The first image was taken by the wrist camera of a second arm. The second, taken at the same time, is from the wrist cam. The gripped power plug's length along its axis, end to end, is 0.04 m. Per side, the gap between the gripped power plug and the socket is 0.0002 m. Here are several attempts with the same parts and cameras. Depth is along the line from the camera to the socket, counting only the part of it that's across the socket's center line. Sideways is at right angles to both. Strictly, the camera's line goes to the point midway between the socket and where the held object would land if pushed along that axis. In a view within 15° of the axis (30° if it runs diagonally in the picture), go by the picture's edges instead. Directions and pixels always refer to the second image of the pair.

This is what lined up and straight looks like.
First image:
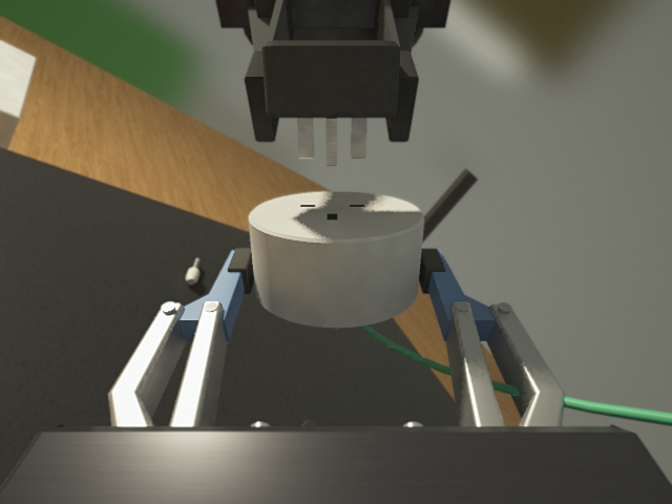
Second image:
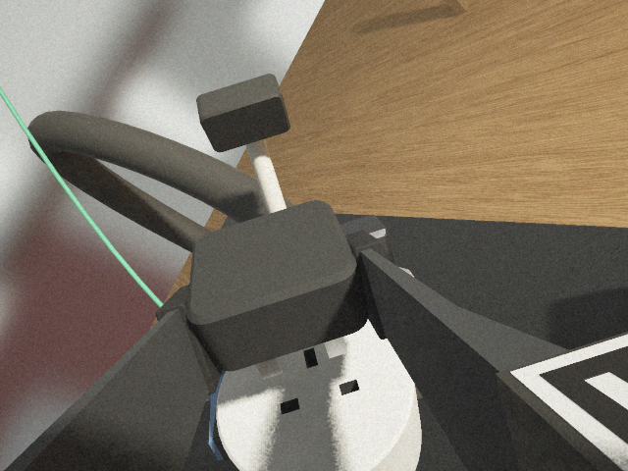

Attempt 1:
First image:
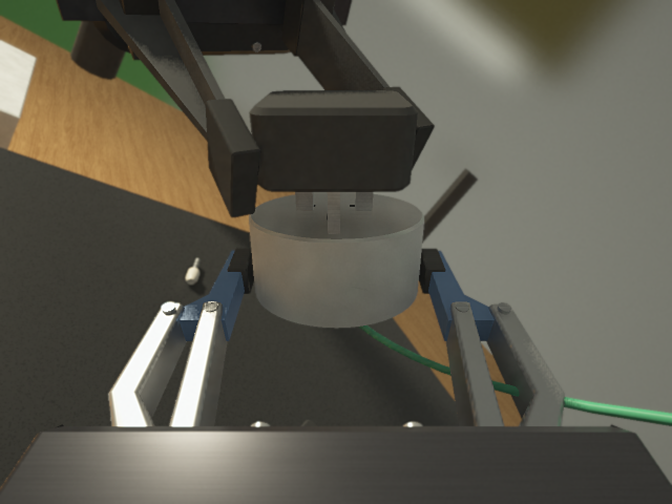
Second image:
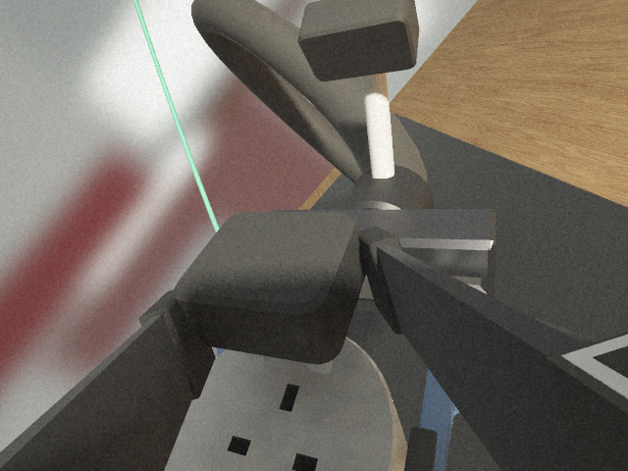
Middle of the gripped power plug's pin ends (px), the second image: (300, 339)
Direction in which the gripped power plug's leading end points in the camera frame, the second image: [0.24, 0.78, 0.57]

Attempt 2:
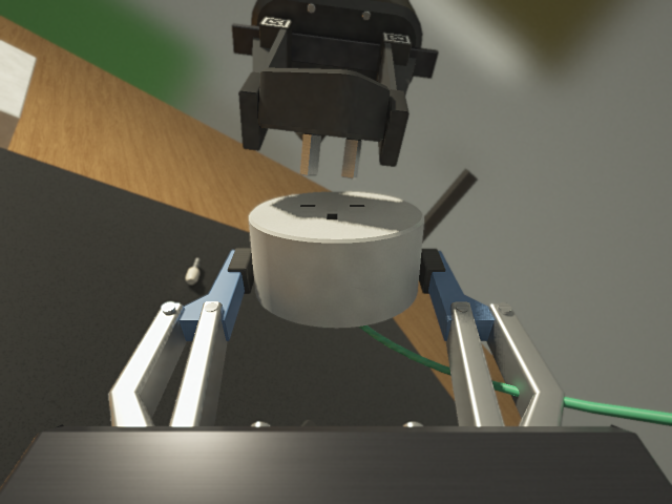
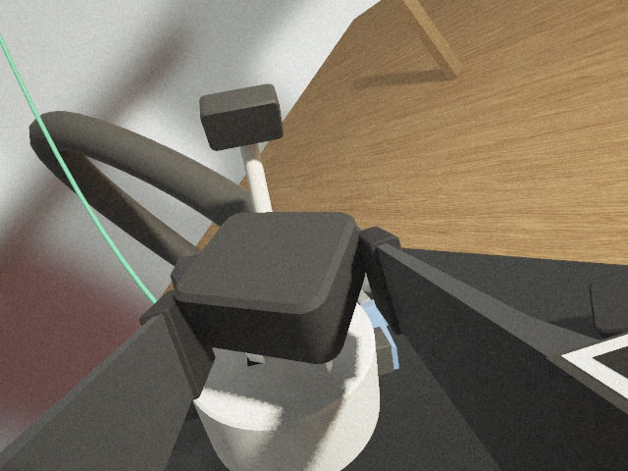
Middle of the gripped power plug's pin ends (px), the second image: (300, 339)
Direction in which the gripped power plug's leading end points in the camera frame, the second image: [0.24, 0.78, 0.57]

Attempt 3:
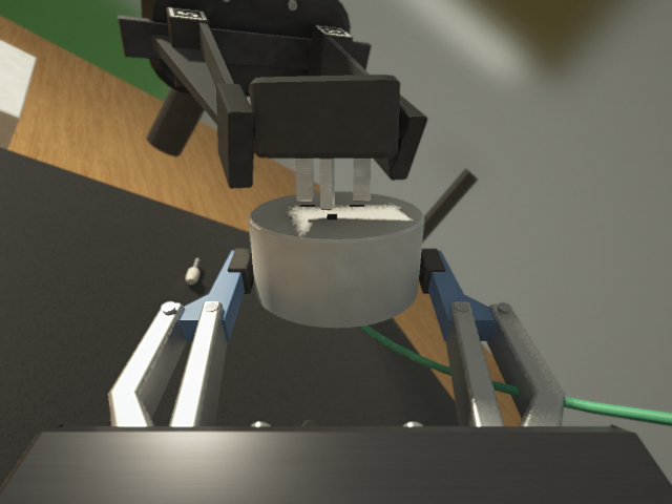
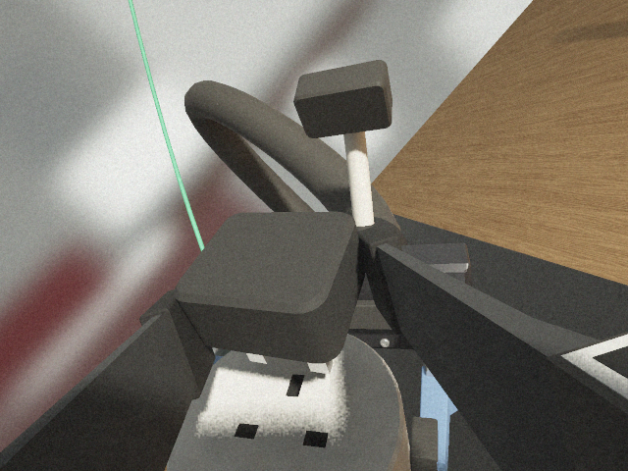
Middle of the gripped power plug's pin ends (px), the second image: (300, 339)
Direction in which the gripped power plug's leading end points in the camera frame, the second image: [0.24, 0.78, 0.57]

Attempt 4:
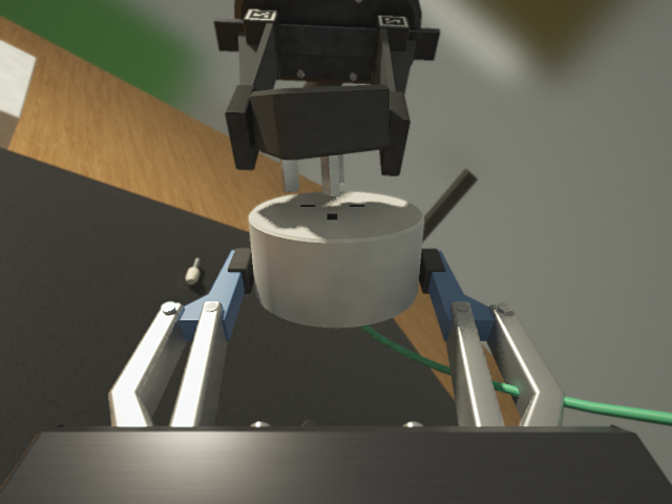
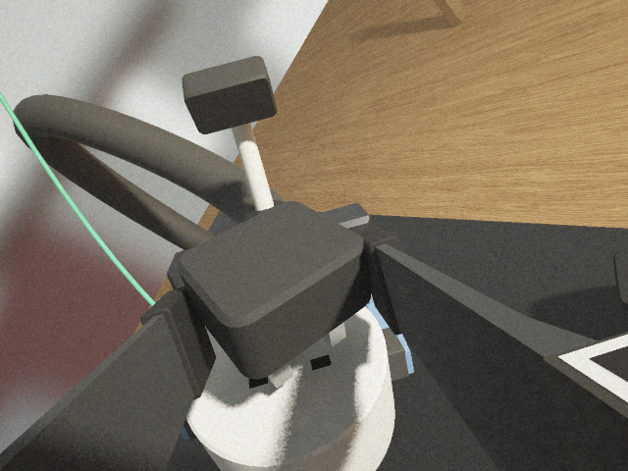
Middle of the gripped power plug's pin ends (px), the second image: (293, 341)
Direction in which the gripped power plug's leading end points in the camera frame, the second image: [0.16, 0.81, 0.56]

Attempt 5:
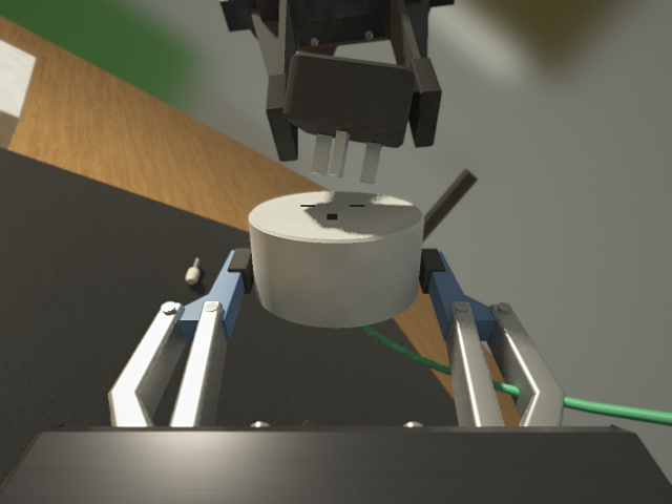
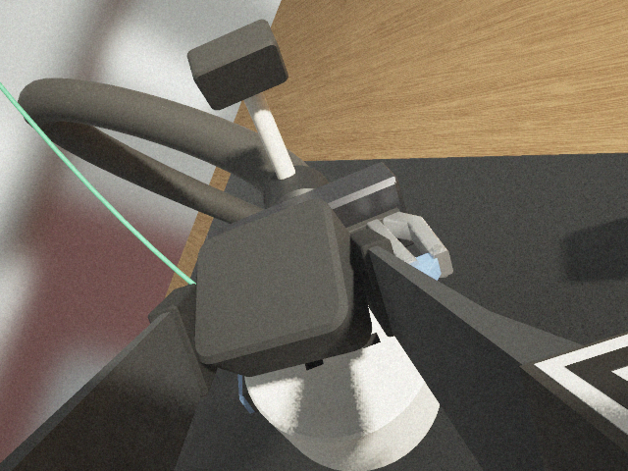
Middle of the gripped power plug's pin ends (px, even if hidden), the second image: (318, 317)
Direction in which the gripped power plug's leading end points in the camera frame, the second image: [0.42, 0.46, 0.78]
